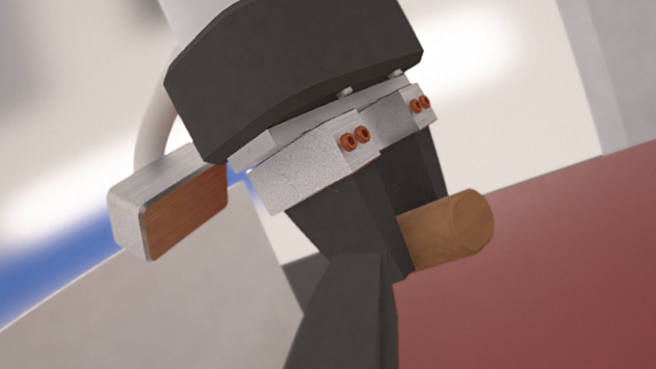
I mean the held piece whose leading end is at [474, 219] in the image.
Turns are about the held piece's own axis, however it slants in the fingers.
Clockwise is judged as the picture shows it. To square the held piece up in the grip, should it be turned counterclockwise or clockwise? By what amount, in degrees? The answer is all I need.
counterclockwise, 5°
